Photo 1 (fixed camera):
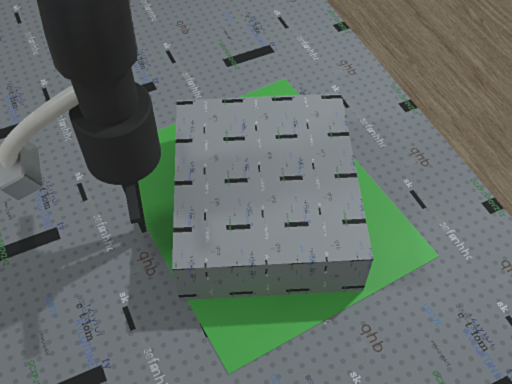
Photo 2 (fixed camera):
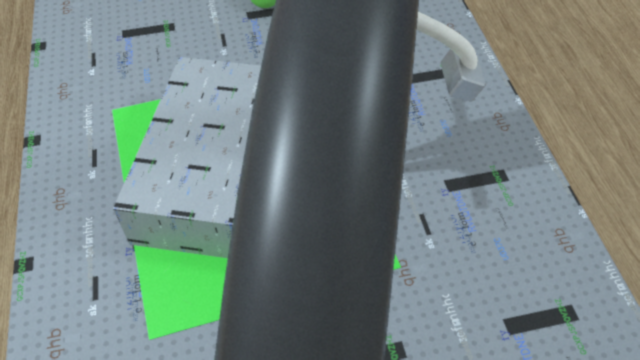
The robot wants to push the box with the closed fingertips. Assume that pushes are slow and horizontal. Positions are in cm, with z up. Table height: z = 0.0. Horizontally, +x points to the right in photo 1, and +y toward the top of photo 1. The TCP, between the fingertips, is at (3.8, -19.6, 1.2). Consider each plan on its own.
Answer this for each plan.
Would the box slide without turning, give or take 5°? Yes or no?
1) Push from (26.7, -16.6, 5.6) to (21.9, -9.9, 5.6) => No
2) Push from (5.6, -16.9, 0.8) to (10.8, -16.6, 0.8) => Yes
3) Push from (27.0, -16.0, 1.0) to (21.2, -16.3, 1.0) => Yes
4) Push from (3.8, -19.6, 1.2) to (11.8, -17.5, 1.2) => Yes
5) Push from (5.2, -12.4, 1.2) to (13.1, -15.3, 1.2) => Yes
